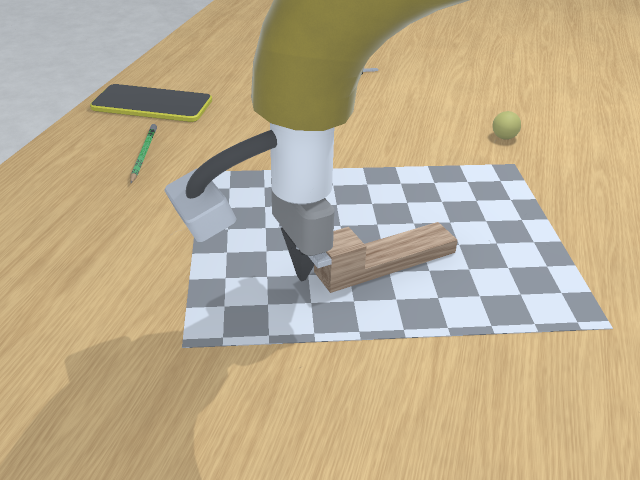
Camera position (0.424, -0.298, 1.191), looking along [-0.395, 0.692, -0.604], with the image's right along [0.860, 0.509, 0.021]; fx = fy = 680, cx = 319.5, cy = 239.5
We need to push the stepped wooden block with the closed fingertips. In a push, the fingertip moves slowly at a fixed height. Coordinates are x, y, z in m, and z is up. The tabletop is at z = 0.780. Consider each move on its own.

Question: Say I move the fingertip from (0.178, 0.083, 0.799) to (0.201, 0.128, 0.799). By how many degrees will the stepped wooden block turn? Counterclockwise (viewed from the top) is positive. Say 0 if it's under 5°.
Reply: 0

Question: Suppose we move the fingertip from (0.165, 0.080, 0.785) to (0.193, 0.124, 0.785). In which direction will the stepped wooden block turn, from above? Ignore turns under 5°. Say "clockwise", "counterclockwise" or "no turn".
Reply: no turn

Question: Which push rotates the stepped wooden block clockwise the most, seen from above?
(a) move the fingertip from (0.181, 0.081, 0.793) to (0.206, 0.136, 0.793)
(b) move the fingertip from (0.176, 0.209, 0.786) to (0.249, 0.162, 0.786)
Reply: (b)

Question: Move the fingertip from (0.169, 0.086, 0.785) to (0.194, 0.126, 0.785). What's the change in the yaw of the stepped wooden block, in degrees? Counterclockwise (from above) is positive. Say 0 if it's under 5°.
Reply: 0

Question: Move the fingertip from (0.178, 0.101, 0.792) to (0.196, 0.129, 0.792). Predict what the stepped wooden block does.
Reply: It slides along with almost no turn.
